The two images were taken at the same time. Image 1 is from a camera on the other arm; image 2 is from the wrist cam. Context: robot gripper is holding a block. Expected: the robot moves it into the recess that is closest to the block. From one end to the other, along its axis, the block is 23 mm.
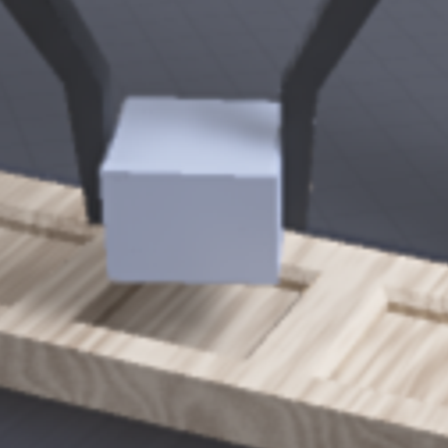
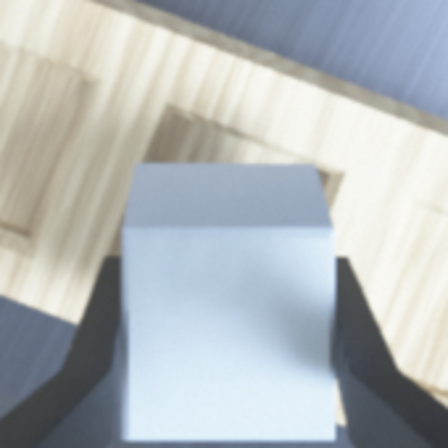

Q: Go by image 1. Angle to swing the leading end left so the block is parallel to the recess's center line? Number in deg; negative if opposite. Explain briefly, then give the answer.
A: Leading end at (202, 246)
20 mm back along its center line: (198, 145)
If it were straight, that would be at (197, 145)
The difference has a component of 0.6 px right
At about 5.88 px/mm, that's 0.6 / 5.88 = 0.1 mm
Its tail end leans asin(0.1 / 20) = 0° that way
=> 0

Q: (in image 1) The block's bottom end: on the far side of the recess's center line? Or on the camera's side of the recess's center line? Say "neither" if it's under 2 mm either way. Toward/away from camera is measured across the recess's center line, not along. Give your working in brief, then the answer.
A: Image 1: leading end at (202, 246), recess at (201, 295)
Image 2: leading end at (224, 249), recess at (221, 227)
Let g be the gap along the axis, d the offset away from image 1's camera, and s the offset to the right in image 1
s ≈ 0.6 mm
In image 1 it looks 8.9 mm out along the axis: 0.86 g + 0.5 d = 8.9
In image 2 it looks 3.2 mm out along the axis: 0.45 g - 0.89 d - 0.09 s = 3.2
Solving: g = 9.6 mm, d = 1.2 mm
=> neither

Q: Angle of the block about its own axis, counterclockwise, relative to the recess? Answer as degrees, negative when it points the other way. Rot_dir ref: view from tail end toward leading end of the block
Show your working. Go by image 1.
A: Across its leading end, its midline runs from (125, 244) to (278, 248)
Matched to the recess, that would run from (134, 231) to (271, 261)
So it's rolled about 21° counterclockwise
=> 21

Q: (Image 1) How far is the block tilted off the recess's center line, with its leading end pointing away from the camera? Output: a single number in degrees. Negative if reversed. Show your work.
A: If it were straight, the block would be seen about 61° from end-on
It's seen about 61° from end-on
Its tail end leans 61 - 61 = 0°
=> 0

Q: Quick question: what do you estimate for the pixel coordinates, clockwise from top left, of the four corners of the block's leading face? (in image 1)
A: (136, 209), (282, 213), (273, 286), (114, 281)

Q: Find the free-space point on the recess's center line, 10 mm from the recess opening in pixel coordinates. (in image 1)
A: (199, 247)

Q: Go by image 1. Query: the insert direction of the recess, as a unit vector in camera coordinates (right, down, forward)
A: [-0.07, 0.85, 0.52]

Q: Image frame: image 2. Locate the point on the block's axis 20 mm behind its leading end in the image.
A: (228, 326)

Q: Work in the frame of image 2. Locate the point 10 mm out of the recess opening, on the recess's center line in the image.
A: (222, 258)

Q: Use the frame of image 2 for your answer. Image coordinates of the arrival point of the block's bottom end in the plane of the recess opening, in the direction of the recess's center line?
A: (224, 220)

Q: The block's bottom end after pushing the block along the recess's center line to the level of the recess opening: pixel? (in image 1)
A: (204, 292)

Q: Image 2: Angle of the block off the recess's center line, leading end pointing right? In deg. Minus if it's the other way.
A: 0
